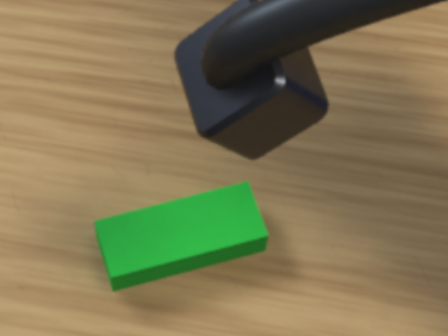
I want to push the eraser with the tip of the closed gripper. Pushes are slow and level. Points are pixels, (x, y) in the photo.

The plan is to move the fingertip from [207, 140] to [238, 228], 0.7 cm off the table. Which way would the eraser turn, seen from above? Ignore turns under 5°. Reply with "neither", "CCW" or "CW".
CW
